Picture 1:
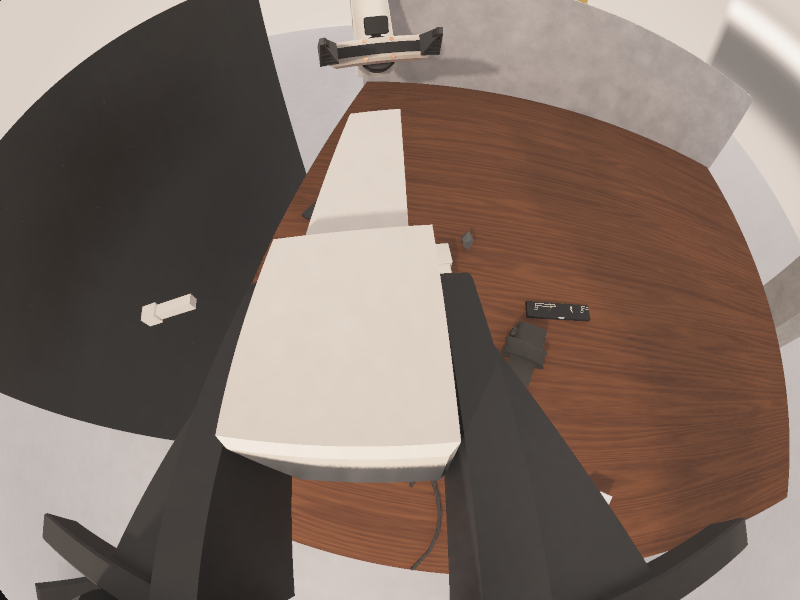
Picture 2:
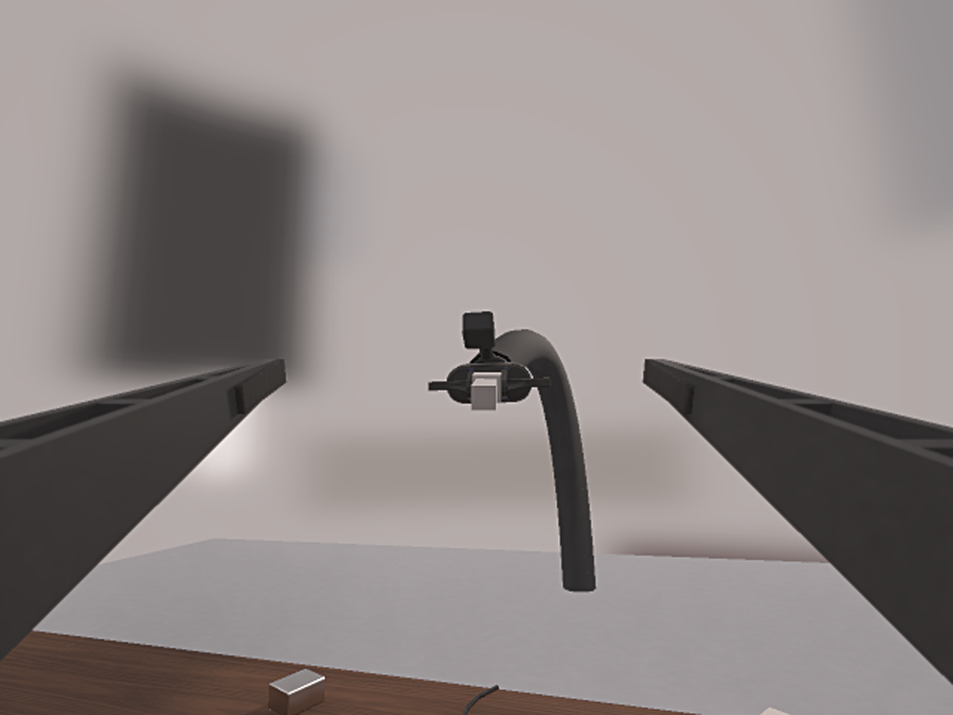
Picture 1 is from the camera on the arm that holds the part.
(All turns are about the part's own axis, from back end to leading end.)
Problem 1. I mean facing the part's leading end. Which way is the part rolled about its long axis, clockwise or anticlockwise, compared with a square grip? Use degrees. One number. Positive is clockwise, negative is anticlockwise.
2
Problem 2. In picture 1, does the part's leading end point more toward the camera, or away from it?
away
